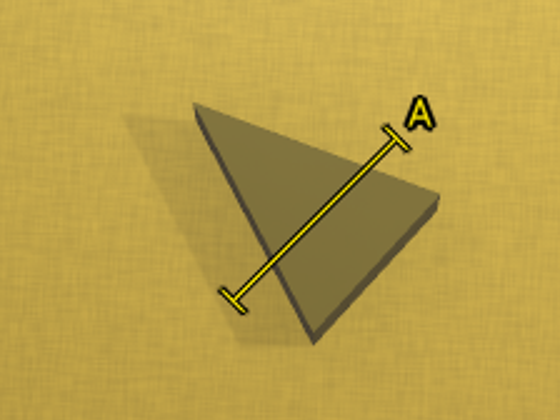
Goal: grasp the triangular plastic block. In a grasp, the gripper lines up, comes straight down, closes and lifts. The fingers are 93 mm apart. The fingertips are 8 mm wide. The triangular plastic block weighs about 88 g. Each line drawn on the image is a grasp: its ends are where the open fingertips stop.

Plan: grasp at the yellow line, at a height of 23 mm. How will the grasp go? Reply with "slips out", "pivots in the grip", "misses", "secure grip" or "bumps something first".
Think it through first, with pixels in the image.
Open fingertips: (233, 300) and (396, 138)
Way in: clear.
The fingers overlap it by 3 mm from their tips.
Width at the pads: 54 mm
Once gripped, the pads press on it about 20° from head-on.
Weight: about 88 g
Center of mass: (315, 217), 2 mm horizontally from the middle of where it's gripped
The pads can hold that.
Answer: secure grip
